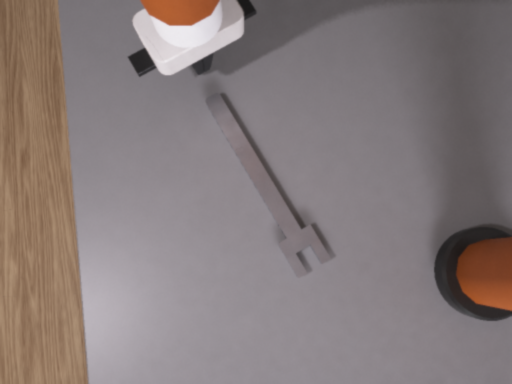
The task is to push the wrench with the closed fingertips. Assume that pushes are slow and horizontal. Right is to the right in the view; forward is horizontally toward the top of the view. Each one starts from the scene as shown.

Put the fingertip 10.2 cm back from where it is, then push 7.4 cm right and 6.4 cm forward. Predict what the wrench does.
It slides, and turns clockwise by about 30° (seen from above).

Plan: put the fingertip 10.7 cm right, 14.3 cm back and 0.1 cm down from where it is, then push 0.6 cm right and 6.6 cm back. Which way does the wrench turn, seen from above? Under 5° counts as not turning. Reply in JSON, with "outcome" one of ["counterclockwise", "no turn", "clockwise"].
{"outcome": "clockwise"}

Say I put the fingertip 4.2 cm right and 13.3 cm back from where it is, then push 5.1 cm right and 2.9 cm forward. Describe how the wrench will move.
It slides, and turns clockwise by about 25° (seen from above).

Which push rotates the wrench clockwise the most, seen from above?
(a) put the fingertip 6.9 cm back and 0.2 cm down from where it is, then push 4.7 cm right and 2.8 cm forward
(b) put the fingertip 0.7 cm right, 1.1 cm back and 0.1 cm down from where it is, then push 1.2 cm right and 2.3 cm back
(a)

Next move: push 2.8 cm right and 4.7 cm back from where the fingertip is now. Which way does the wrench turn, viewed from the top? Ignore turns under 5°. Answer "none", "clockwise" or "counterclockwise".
none

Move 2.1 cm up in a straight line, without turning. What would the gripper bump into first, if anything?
Nothing
